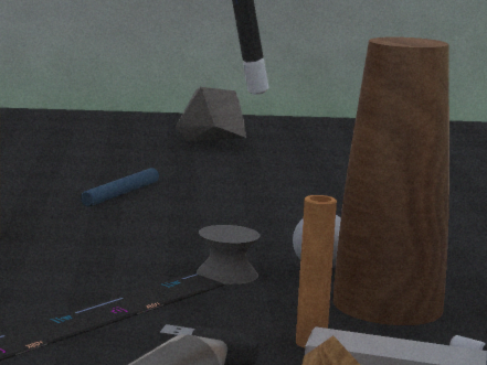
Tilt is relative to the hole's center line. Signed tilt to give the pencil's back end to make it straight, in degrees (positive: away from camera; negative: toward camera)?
+10°
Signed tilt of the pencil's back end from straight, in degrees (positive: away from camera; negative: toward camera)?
-10°
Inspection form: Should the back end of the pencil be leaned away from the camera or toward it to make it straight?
The back end should be leaned 10° away from the camera.
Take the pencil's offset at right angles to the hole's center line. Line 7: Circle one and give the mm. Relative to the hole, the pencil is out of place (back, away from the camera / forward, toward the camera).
Forward, toward the camera, 24 mm
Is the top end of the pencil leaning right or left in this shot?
Left.
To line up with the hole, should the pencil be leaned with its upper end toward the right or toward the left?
Its upper end should be leaned toward the right.
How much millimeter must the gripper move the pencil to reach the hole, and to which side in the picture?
23 mm to the right
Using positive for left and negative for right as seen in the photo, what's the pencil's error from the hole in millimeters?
+23 mm
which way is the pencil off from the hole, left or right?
left
